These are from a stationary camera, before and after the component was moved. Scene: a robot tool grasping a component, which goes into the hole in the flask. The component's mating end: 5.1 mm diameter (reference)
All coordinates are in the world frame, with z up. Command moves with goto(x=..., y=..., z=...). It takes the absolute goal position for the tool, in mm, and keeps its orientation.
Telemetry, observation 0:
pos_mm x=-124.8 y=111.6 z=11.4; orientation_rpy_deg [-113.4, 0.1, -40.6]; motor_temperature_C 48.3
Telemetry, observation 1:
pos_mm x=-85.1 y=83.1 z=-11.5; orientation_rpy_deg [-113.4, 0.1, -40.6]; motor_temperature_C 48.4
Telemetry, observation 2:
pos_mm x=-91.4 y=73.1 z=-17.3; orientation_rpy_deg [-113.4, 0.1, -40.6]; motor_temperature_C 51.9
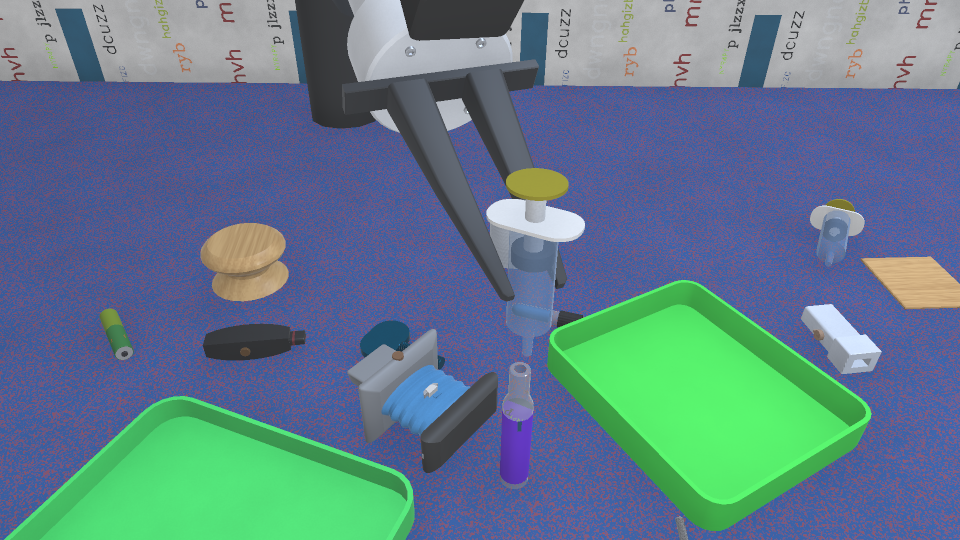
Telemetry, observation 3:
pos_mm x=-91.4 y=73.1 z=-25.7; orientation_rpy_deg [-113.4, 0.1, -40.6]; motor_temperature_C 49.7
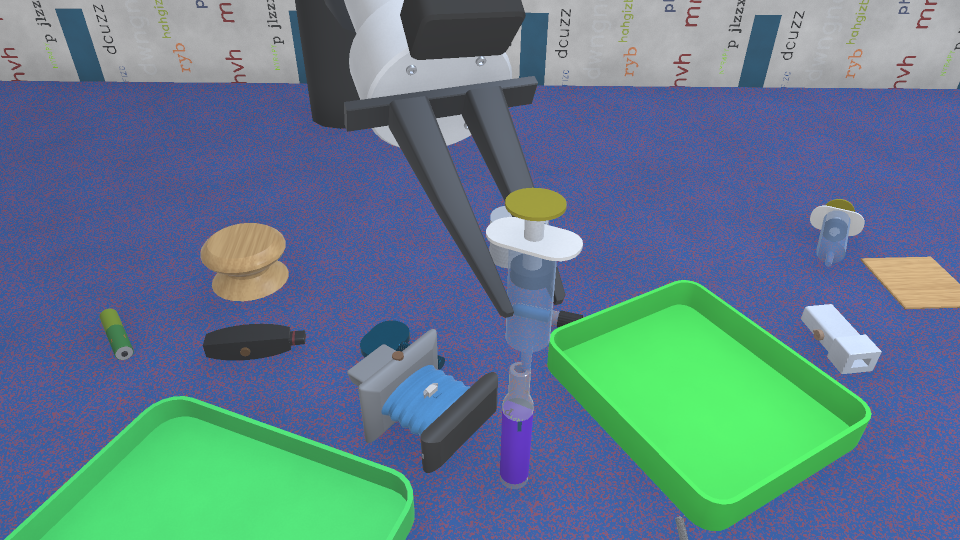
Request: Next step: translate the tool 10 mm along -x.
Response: goto(x=-101.4, y=73.1, z=-25.7)

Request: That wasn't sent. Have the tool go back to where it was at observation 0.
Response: goto(x=-124.8, y=111.6, z=11.4)
